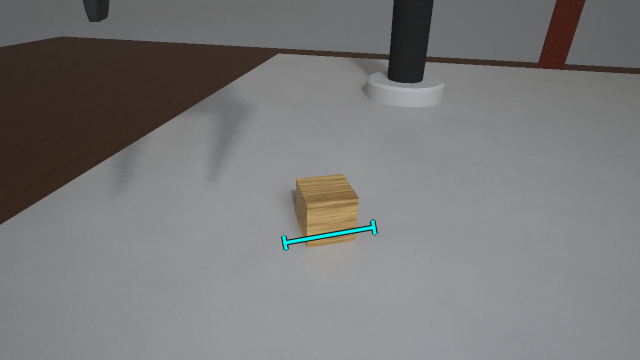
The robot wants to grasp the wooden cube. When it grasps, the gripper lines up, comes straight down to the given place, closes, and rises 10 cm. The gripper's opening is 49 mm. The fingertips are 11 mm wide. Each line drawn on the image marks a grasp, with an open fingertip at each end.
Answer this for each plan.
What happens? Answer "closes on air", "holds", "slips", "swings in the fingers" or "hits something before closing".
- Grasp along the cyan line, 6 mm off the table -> holds
